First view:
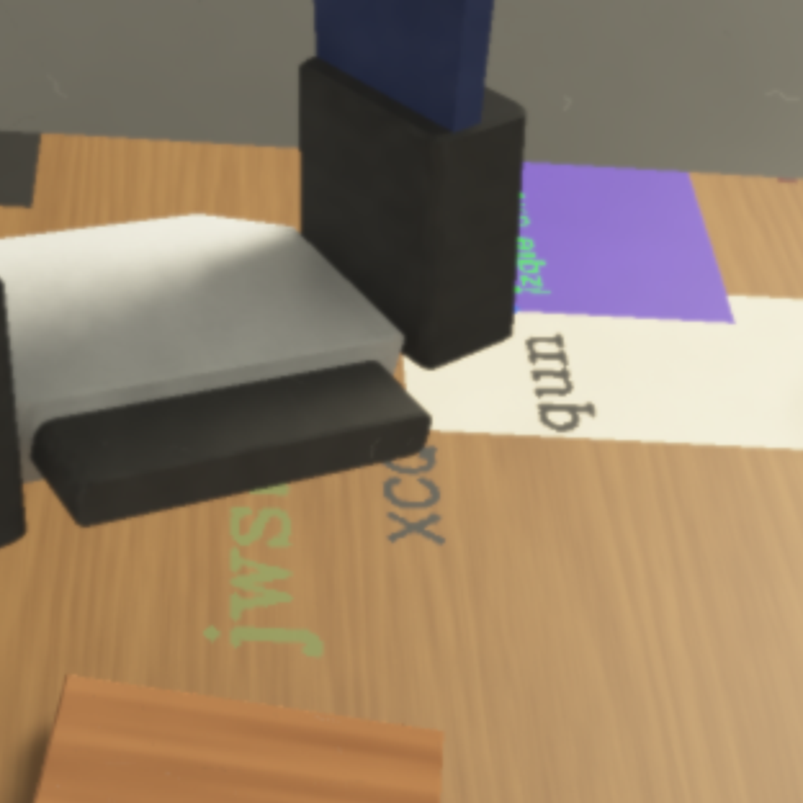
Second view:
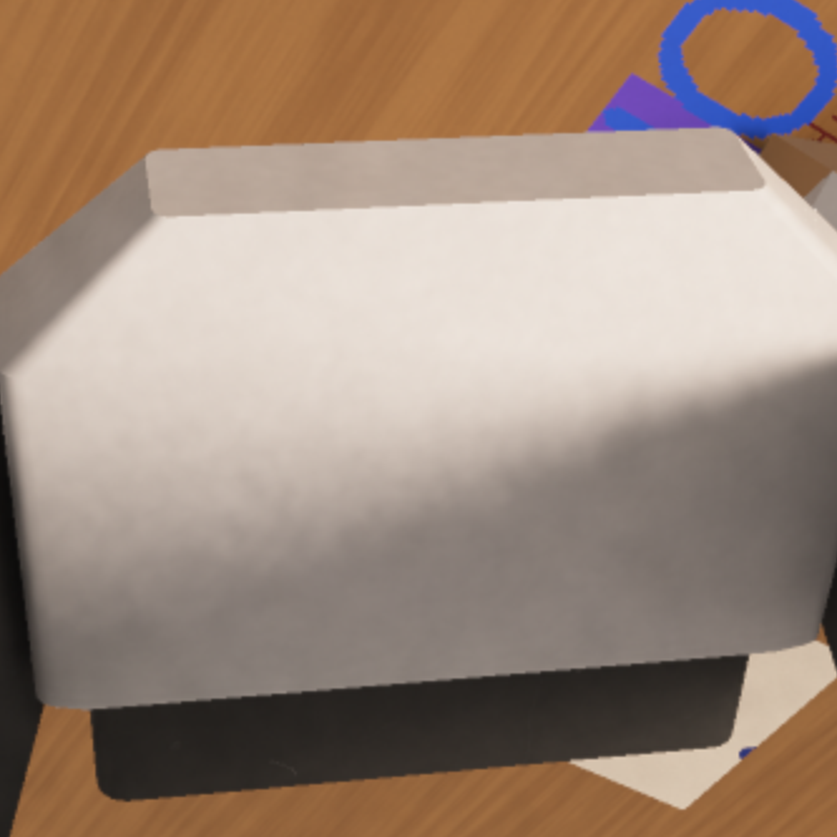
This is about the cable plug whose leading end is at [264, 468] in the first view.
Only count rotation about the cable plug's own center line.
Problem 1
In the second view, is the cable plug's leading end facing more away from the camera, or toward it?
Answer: away
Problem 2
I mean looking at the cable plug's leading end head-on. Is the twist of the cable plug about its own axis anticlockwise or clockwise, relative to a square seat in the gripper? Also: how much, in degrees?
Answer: 9 degrees clockwise
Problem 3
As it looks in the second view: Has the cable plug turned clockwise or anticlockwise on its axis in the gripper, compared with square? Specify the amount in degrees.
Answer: 9 degrees anticlockwise
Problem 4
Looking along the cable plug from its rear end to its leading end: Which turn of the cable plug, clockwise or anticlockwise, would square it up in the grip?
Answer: clockwise
